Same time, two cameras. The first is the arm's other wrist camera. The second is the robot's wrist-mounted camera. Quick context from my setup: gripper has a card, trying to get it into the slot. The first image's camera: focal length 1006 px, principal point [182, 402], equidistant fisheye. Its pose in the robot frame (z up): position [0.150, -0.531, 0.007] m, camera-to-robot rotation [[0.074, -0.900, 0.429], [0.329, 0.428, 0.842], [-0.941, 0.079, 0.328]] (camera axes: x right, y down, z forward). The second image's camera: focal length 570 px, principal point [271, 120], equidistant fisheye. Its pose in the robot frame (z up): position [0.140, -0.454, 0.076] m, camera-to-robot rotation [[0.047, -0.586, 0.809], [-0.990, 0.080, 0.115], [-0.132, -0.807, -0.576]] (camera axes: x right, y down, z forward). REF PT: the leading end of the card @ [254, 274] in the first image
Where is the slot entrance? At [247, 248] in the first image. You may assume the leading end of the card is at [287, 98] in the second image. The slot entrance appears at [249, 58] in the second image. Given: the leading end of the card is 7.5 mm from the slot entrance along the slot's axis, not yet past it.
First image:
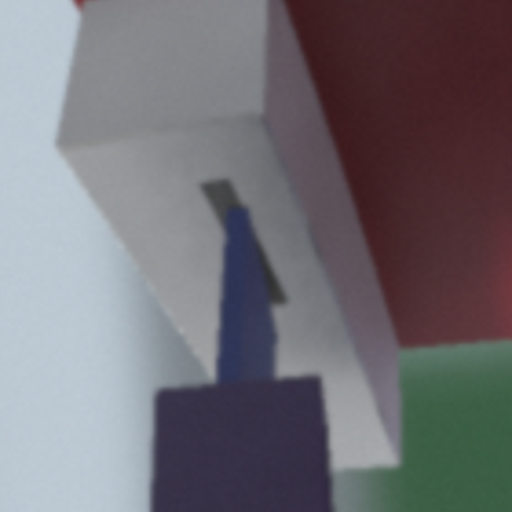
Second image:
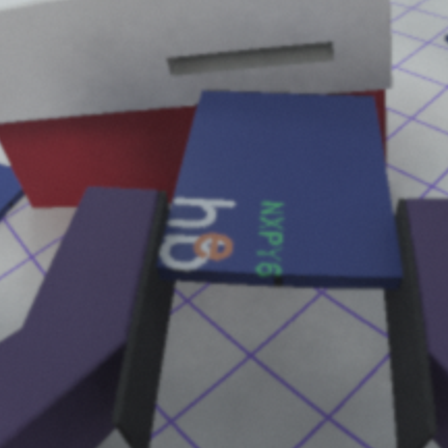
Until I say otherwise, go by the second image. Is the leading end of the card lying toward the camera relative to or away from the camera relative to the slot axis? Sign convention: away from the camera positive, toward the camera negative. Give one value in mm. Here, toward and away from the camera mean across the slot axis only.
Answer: 1.3

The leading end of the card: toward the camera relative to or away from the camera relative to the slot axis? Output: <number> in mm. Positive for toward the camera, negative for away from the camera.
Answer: -1.3

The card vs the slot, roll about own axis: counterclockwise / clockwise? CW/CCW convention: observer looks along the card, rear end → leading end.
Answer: Clockwise

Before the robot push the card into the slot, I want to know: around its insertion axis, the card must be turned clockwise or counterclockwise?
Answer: Counterclockwise

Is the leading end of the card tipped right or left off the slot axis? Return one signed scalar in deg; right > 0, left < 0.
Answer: 0
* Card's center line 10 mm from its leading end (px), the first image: [250, 360]
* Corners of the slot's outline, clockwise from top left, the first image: [198, 183], [229, 178], [289, 303], [263, 306]
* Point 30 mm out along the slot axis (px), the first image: [234, 500]
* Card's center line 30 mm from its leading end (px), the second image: [279, 266]
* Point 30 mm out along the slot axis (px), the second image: [227, 198]
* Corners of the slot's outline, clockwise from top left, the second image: [166, 57], [332, 41], [334, 61], [171, 76]
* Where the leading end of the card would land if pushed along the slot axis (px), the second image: [288, 70]
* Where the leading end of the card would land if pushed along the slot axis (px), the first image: [257, 216]

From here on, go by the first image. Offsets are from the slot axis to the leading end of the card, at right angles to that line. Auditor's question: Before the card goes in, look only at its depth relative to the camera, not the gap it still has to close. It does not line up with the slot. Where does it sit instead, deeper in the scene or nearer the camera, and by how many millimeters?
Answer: Nearer the camera, 6.2 mm

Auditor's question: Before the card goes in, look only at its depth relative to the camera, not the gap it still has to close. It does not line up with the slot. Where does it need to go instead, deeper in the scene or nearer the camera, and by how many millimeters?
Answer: Deeper in the scene, 6.2 mm
